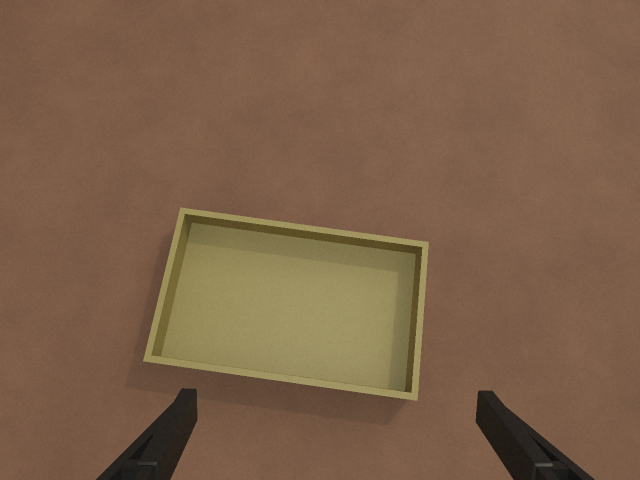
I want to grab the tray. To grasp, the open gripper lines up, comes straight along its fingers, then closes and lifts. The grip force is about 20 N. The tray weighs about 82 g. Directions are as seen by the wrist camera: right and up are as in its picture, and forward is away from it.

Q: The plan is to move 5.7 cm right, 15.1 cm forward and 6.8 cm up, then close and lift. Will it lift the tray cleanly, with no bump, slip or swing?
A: No.
